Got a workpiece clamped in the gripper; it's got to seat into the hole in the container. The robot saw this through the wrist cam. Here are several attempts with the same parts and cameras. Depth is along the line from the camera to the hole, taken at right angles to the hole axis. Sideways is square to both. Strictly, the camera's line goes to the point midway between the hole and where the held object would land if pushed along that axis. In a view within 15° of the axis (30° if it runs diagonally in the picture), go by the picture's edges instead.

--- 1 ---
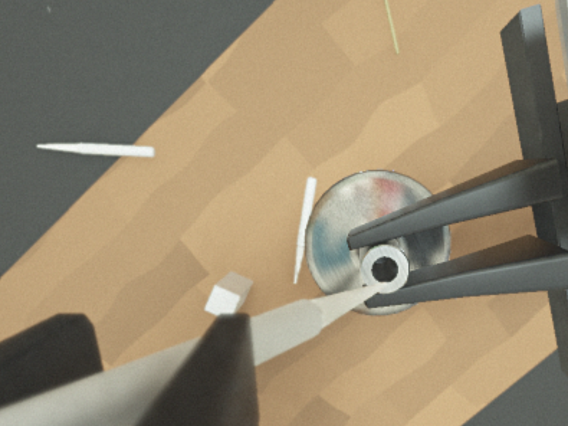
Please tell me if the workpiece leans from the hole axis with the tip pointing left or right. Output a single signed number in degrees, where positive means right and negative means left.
30
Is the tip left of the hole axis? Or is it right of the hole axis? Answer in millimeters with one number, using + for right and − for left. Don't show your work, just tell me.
-1
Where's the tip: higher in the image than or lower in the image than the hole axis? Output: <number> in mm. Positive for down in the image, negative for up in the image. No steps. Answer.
-1
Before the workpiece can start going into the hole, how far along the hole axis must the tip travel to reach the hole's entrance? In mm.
Unclear from nearly end-on: roughly 20 to 35 mm. A side view would help.

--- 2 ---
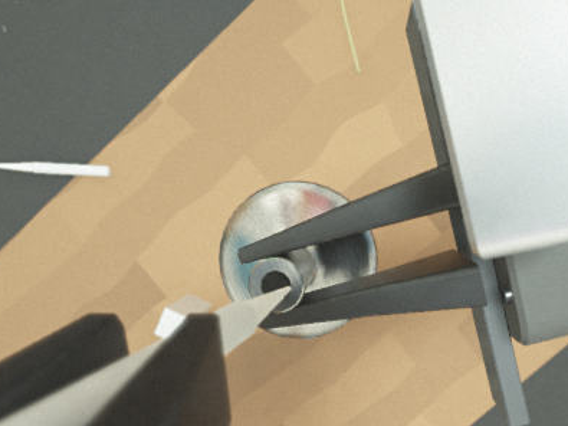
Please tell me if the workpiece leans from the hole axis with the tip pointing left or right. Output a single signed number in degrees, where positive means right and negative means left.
8
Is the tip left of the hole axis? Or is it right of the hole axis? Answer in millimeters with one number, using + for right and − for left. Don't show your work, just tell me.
4
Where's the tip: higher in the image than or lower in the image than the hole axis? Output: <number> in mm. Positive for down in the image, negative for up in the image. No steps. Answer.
0
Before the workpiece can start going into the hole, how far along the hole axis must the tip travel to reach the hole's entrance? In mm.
Unclear from nearly end-on: roughly 0 to 12 mm. A side view would help.

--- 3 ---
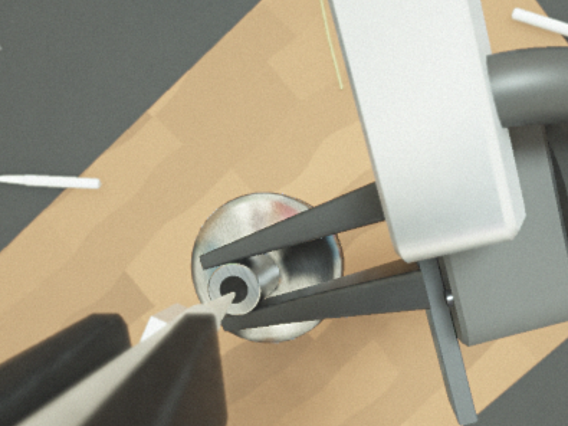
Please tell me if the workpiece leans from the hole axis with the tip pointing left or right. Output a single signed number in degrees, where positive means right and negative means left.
-4
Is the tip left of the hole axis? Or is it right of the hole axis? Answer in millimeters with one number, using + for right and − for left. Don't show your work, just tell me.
2
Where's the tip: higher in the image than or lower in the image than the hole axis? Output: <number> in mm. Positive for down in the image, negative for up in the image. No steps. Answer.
0
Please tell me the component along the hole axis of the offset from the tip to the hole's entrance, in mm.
8

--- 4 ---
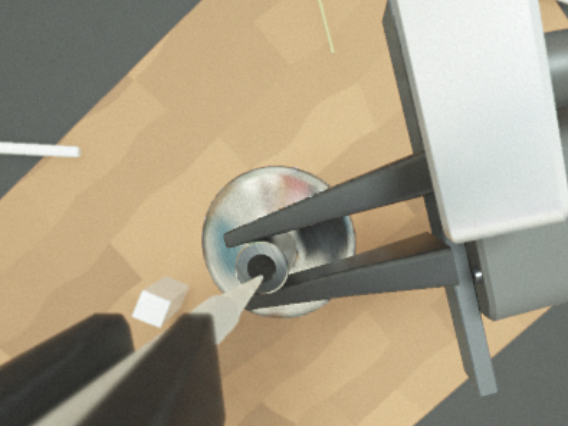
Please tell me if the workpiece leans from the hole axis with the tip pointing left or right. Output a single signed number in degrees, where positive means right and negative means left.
5
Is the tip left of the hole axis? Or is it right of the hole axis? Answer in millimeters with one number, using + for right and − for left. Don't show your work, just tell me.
1
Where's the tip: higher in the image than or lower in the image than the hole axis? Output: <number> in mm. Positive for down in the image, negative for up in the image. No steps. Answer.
1
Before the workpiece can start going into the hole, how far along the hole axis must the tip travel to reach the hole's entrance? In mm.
Unclear from nearly end-on: roughly 6 to 20 mm. A side view would help.

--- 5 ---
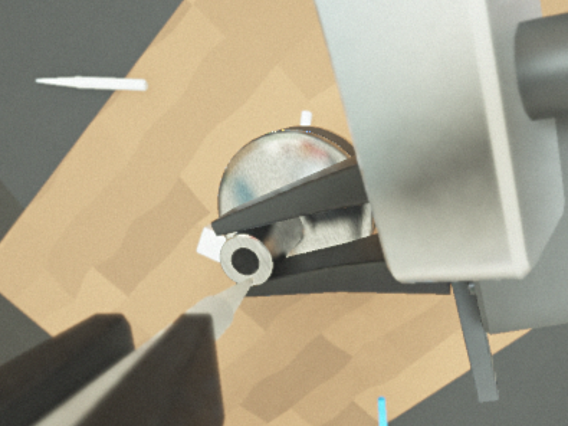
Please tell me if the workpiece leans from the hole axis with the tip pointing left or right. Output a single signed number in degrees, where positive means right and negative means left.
-8
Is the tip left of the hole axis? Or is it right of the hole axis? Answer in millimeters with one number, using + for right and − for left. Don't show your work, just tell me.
4
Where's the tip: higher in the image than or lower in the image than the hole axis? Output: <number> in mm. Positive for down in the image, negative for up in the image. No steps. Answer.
3
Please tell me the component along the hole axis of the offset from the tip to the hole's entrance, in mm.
5

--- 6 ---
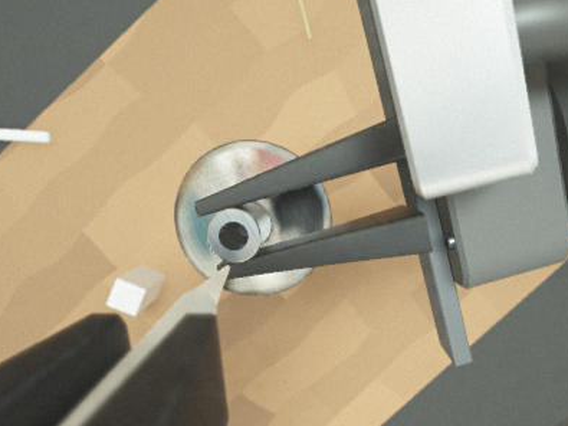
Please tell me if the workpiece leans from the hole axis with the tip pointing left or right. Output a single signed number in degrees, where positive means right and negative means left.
0
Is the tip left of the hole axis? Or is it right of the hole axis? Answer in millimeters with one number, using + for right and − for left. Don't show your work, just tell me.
0
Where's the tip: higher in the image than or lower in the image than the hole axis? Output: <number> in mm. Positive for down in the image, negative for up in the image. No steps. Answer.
7
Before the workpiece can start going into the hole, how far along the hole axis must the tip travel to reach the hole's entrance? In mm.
Unclear from nearly end-on: roughly 6 to 20 mm. A side view would help.

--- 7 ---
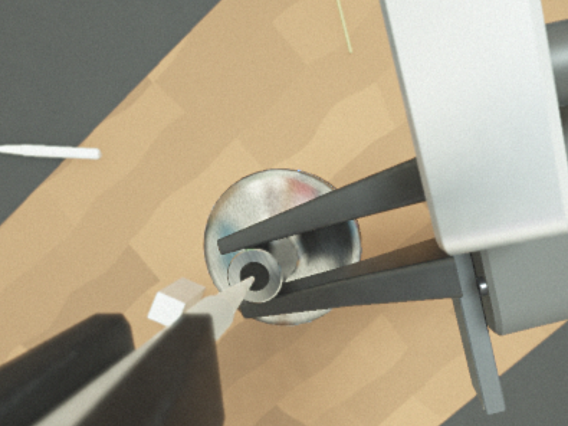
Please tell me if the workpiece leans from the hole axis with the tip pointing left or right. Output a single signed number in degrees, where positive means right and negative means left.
0
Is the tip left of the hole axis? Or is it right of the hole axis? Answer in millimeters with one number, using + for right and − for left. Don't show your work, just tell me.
0
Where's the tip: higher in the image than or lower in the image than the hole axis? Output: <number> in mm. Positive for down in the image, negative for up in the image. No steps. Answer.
0
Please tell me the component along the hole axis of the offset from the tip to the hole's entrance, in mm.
3

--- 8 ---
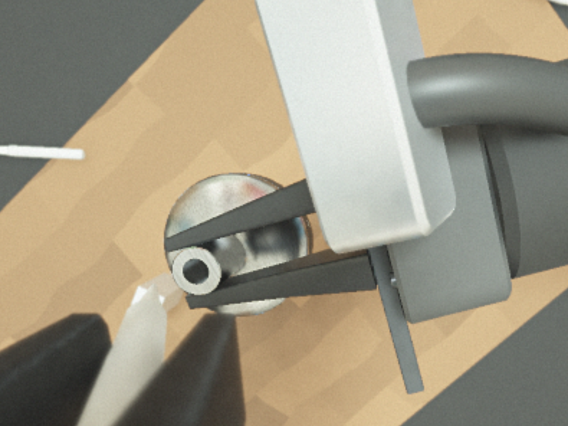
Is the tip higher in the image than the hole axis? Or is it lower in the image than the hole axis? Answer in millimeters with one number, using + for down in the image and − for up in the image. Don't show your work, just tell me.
-2
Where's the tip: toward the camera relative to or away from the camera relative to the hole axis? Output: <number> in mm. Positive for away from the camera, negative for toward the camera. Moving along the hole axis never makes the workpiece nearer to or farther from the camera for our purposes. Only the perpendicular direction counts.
2
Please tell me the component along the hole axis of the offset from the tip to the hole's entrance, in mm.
23
